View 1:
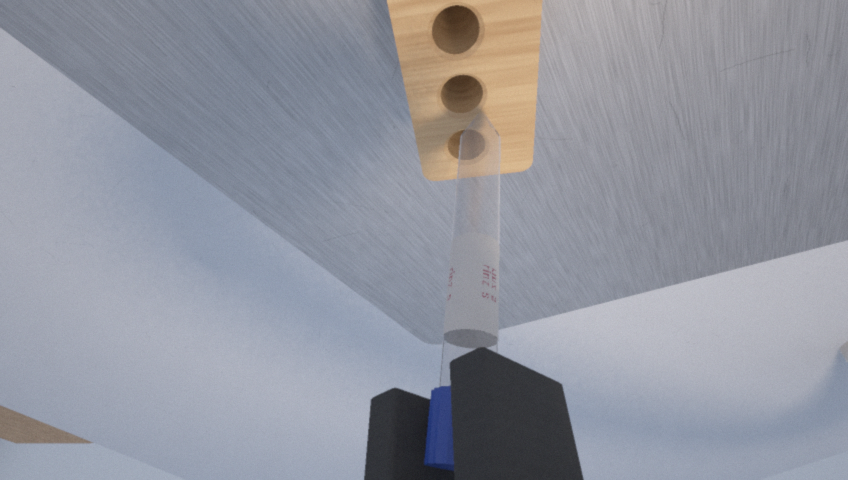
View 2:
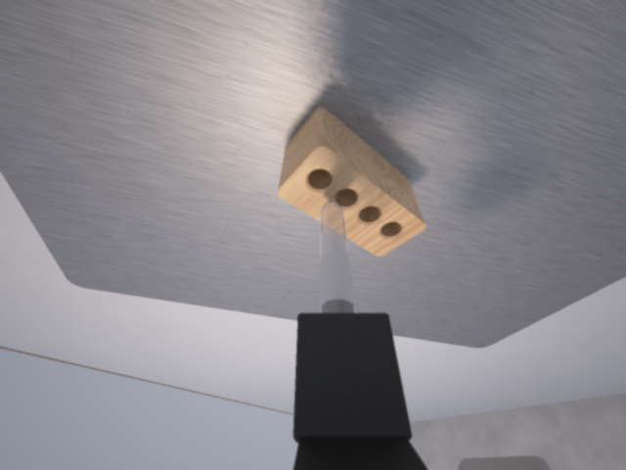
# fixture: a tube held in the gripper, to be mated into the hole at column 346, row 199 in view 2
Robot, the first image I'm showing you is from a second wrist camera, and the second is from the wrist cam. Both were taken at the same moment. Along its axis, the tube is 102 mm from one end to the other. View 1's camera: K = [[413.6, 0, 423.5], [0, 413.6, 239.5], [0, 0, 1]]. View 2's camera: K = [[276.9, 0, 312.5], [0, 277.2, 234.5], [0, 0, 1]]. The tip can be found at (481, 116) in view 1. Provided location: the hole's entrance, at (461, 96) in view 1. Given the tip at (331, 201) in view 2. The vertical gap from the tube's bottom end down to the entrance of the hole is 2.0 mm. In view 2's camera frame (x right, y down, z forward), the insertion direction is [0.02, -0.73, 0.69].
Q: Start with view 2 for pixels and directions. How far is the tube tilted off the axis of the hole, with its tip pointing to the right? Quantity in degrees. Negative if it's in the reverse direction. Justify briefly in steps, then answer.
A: Tip at (331, 201)
50 mm back along its center line: (334, 261)
If it were straight, that would be at (334, 273)
The difference has a component of 1.5 px to the right
At about 2.27 px/mm, that's 1.5 / 2.27 = 0.7 mm
Its rear end leans asin(0.7 / 50) = 1° that way, so its tip points to the left
Answer: -1
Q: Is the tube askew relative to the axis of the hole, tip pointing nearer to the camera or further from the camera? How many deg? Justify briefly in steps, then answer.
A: Tip at (331, 201)
50 mm back along its center line: (334, 261)
If it were straight, that would be at (334, 273)
The difference has a component of 10.7 px nearer to the camera
At about 1.37 px/mm, that's 10.7 / 1.37 = 7.8 mm
Its rear end leans asin(7.8 / 50) = 9° that way, so its tip points further from the camera
Answer: further, 9°
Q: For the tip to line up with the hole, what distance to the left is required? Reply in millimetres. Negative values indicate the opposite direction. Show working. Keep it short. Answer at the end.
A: Tip at (331, 201), hole at (346, 199)
Gap along the axis ≈ 2.0 mm
Pushed straight in, it lands at (331, 199)
Its miss has a component of 15.2 px to the left
Scale that way ≈ 1.74 px/mm
Offset = 15.2 / 1.74 = 8.7 mm
Answer: -8.7
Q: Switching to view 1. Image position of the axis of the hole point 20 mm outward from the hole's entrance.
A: (465, 135)
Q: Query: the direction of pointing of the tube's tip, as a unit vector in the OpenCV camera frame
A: [0.11, -0.84, 0.54]
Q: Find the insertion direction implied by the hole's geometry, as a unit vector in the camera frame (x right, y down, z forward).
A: [0.01, -0.77, 0.64]
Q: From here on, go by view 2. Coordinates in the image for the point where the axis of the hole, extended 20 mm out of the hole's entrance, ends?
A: (349, 223)
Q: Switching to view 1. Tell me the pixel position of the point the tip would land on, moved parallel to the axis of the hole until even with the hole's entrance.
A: (480, 112)
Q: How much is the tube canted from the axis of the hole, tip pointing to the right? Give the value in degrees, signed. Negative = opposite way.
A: 7
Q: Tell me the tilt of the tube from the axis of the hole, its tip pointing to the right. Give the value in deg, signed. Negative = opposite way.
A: 7
